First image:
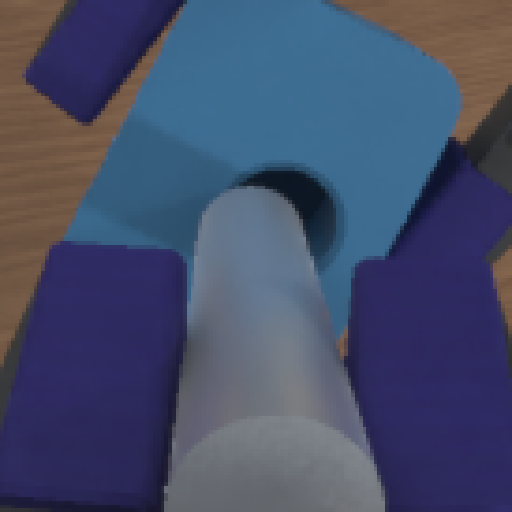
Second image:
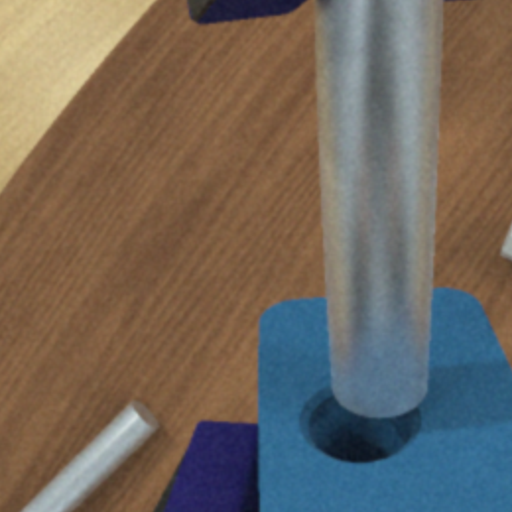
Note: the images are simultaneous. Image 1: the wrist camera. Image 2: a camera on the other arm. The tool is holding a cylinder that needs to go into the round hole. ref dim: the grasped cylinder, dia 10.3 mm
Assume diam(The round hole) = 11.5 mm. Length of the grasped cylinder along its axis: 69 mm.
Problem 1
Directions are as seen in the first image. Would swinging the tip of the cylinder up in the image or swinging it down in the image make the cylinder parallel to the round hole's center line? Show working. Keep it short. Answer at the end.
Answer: Tip at (250, 236)
50 mm back along its center line: (264, 394)
If it were straight, that would be at (245, 418)
The difference has a component of 24.2 px up in the image
At about 14.86 px/mm, that's 24.2 / 14.86 = 1.6 mm
Its rear end leans asin(1.6 / 50) = 2° that way, so its tip points down in the image
=> Up

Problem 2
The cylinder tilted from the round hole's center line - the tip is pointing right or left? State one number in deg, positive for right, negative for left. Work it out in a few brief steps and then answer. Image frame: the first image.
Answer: Tip at (250, 236)
50 mm back along its center line: (264, 394)
If it were straight, that would be at (245, 418)
The difference has a component of 18.7 px right
At about 16.5 px/mm, that's 18.7 / 16.5 = 1.1 mm
Its rear end leans asin(1.1 / 50) = 1° that way, so its tip points left
=> -1
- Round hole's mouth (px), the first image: (280, 224)
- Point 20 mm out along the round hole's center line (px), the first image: (284, 274)
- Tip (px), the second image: (379, 383)
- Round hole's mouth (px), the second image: (360, 418)
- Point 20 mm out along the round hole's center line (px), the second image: (355, 261)
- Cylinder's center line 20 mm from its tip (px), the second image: (378, 223)
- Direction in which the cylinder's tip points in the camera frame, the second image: [-0.01, 0.88, 0.48]
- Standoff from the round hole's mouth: 3.2 mm
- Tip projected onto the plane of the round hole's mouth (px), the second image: (379, 405)
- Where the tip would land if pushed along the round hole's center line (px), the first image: (250, 229)
